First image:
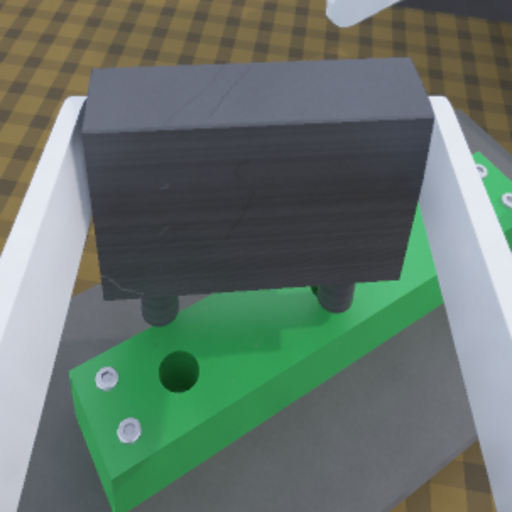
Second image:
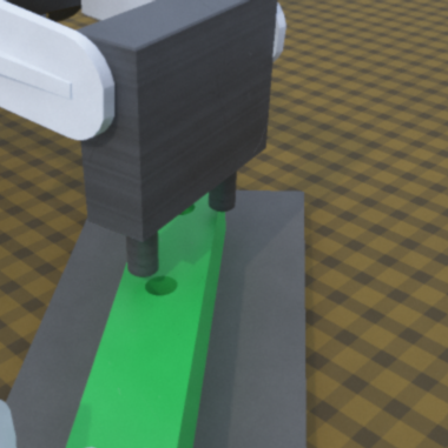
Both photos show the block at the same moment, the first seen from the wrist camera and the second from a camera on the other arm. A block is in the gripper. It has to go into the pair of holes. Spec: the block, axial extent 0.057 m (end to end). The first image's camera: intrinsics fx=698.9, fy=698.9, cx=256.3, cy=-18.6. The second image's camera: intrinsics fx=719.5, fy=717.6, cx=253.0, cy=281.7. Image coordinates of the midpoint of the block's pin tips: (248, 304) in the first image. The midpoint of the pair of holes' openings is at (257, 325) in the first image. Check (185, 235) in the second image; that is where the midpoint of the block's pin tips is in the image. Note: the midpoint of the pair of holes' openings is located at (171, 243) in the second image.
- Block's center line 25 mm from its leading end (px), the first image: (252, 223)
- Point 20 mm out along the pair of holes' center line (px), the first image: (266, 268)
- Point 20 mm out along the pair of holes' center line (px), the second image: (165, 174)
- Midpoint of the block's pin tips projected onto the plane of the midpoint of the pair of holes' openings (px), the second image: (185, 243)
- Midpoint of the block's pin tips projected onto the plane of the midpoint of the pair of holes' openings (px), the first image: (247, 311)
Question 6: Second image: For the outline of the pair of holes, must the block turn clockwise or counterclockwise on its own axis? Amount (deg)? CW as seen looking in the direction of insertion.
27 degrees counterclockwise
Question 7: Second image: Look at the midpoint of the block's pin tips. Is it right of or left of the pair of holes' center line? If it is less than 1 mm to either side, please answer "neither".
Right
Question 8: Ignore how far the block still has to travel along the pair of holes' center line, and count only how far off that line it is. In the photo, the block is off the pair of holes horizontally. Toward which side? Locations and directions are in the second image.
The right side
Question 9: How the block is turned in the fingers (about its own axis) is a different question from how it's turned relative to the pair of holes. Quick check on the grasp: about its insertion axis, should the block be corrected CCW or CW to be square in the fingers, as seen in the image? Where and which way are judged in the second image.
CW
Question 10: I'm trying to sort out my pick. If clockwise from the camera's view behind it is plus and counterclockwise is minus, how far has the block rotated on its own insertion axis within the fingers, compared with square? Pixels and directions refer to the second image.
-6°
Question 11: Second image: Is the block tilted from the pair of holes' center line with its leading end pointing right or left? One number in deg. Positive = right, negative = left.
-4
